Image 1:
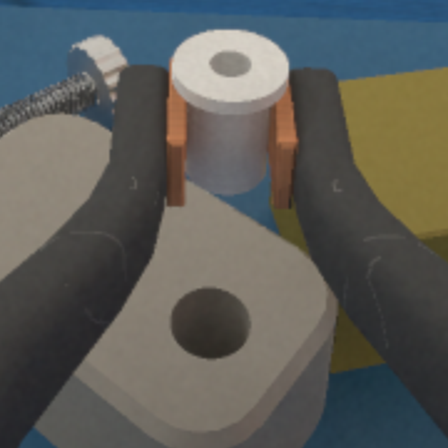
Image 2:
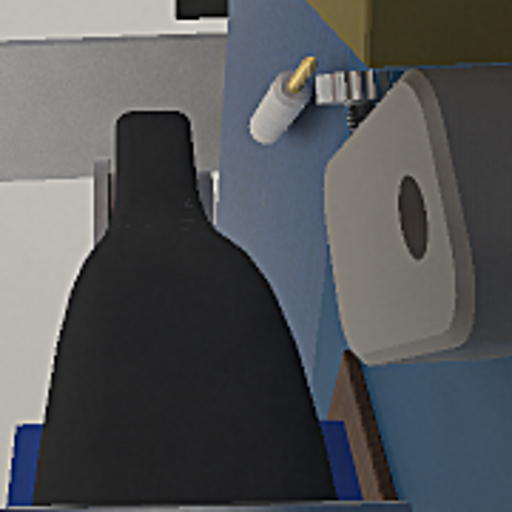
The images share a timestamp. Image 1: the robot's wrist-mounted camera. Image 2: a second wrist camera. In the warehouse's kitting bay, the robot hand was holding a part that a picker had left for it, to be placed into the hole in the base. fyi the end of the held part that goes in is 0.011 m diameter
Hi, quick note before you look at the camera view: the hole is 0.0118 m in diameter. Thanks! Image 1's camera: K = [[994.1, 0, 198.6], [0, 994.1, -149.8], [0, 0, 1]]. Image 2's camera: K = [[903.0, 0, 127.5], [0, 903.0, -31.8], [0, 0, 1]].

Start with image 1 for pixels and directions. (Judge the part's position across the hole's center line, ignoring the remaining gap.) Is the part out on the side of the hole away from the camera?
Yes
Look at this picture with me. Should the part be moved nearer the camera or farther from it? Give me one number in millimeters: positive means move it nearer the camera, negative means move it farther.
+2.5 mm
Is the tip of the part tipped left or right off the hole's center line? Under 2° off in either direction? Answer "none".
none
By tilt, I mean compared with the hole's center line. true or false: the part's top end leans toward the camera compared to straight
false
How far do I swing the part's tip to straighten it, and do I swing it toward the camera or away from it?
3°, away from the camera
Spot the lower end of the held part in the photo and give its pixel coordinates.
(225, 164)
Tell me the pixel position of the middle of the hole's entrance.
(210, 322)
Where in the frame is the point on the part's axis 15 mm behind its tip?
(230, 74)
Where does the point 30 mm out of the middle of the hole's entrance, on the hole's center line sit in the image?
(218, 170)
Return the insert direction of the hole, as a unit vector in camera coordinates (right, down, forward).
[-0.03, 0.88, 0.47]
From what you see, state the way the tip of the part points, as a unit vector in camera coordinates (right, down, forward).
[-0.03, 0.90, 0.43]
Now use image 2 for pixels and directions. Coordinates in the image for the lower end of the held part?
(211, 208)
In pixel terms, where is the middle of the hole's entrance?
(412, 217)
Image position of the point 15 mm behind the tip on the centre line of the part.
(107, 210)
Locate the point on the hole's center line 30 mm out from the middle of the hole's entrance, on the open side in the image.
(204, 226)
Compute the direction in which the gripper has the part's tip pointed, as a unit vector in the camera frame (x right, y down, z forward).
[1.00, -0.02, 0.00]
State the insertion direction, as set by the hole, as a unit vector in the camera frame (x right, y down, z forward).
[1.00, -0.03, 0.04]
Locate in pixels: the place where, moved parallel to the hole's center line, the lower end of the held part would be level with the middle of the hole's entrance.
(407, 199)
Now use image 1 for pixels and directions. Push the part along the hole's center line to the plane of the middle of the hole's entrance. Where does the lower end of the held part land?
(217, 307)
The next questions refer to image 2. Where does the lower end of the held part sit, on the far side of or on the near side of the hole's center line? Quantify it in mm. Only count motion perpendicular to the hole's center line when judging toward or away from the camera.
Far side, 1.1 mm
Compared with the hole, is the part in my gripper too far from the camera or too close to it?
It's too far from the camera.
